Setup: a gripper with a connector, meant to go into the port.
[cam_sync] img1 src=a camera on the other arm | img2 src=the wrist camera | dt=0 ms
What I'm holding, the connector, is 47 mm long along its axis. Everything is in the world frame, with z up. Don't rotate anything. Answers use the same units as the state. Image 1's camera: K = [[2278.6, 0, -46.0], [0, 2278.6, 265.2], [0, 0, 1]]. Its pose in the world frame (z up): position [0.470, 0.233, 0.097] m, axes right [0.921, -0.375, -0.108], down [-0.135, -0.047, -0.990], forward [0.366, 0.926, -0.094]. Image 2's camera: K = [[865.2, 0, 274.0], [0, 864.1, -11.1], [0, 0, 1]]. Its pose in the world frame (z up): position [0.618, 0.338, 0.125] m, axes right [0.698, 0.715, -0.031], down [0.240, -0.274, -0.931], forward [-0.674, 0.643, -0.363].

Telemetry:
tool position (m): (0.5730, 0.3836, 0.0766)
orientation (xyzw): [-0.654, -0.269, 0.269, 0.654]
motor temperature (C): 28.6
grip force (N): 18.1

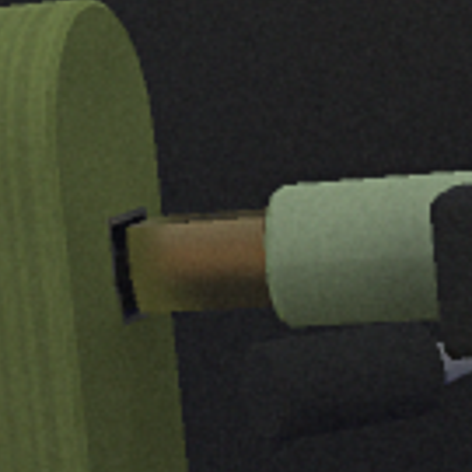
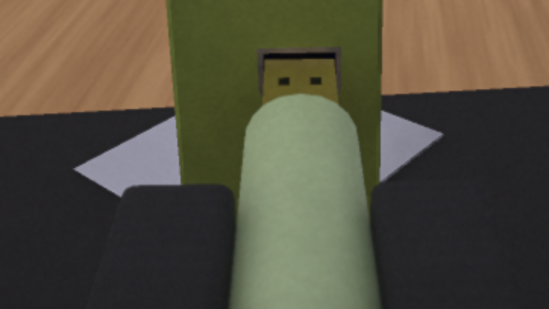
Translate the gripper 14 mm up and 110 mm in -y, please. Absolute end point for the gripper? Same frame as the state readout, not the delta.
(0.5730, 0.2736, 0.0906)
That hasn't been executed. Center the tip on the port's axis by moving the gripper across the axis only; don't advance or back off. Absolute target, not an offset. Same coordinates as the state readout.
(0.5730, 0.3836, 0.0766)
